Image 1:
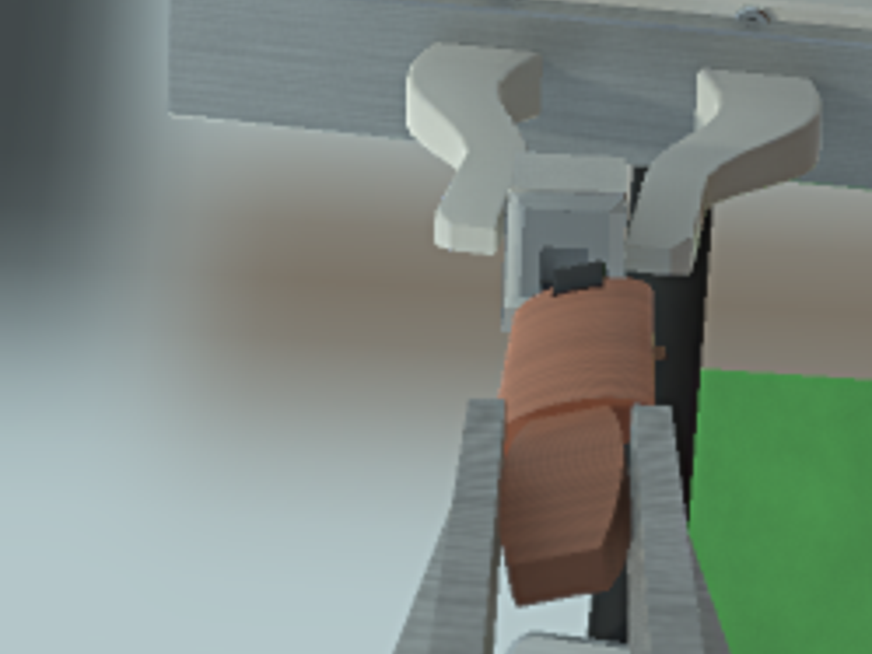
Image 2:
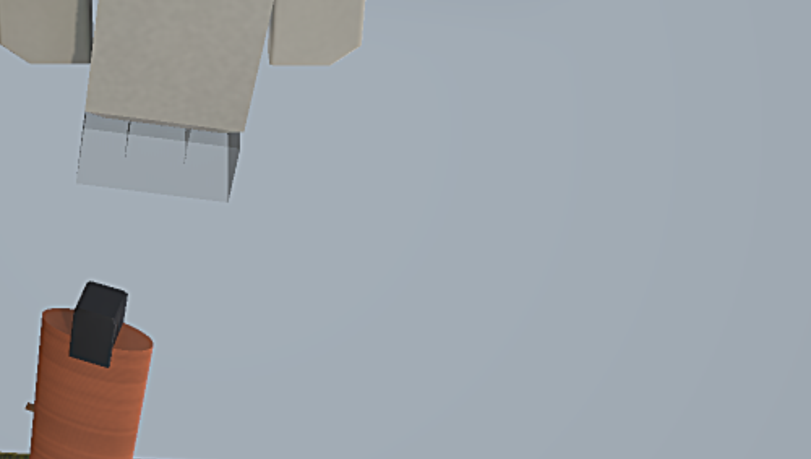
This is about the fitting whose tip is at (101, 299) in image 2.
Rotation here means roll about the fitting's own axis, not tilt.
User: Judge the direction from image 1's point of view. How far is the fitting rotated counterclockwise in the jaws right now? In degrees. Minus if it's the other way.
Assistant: 13

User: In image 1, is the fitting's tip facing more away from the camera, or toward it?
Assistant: away

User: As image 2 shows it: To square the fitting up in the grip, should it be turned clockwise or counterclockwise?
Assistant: counterclockwise

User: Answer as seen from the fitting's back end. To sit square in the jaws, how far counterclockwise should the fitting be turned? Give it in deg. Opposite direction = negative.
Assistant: -13
